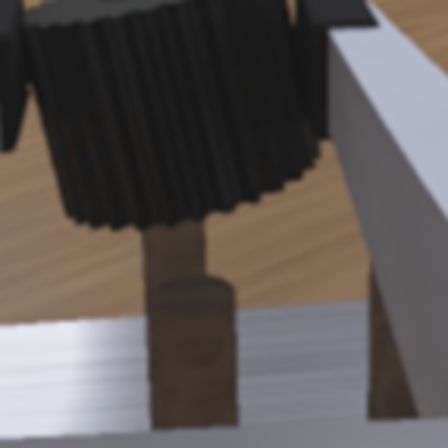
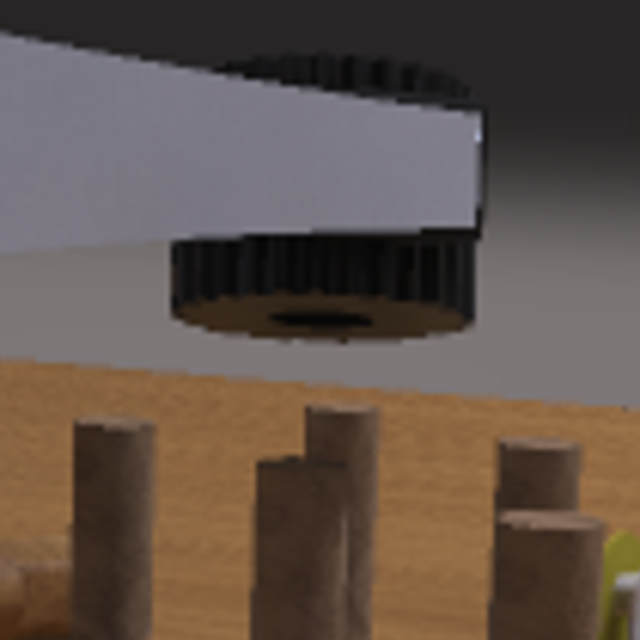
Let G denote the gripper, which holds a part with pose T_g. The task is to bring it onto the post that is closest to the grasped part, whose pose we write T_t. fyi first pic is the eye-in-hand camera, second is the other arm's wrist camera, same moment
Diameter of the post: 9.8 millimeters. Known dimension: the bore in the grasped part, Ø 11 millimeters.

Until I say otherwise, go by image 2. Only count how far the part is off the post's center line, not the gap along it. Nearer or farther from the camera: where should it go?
nearer

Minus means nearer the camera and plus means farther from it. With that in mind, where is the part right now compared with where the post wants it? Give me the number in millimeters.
+0.9 mm

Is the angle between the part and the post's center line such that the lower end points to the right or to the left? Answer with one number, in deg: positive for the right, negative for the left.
0

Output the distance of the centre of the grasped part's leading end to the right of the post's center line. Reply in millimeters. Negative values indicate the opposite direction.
1.3

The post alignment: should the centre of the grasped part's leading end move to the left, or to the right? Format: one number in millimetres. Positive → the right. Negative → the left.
-1.3

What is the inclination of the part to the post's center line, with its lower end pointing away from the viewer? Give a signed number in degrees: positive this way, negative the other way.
-14

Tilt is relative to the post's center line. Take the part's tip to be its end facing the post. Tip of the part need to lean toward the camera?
No
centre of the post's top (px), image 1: (195, 294)
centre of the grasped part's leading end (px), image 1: (192, 177)
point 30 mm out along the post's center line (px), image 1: (188, 61)
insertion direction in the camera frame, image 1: [0.03, 0.96, 0.28]
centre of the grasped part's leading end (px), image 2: (321, 319)
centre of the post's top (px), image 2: (303, 464)
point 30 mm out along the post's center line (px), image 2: (314, 170)
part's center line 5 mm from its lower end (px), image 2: (323, 271)
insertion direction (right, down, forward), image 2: [-0.03, 1.00, 0.07]
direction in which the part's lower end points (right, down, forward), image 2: [-0.04, 0.99, -0.16]
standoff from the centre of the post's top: 14.8 mm
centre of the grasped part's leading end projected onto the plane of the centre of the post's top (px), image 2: (316, 463)
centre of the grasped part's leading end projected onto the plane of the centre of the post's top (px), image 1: (195, 287)
